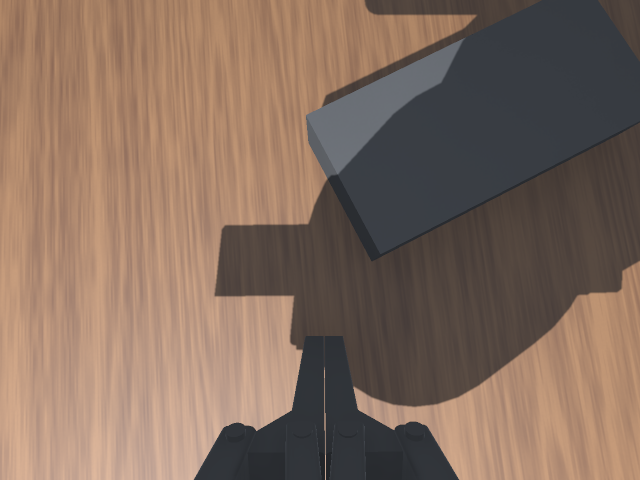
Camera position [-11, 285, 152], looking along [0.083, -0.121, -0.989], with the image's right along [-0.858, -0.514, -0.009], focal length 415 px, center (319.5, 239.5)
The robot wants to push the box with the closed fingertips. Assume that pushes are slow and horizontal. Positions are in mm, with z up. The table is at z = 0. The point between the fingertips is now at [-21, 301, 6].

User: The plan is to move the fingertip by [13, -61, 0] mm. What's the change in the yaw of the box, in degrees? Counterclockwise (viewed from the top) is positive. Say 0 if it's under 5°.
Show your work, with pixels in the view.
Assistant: The push goes from [324, 355] to [379, 187].
In the view, it goes mostly up.
The center of mass is at [474, 125]. Projected to the push's height, it's at [468, 132].
The push's line passes left of the center of mass.
Pushing up, left of the center of mass, turns it clockwise.
Answer: -11
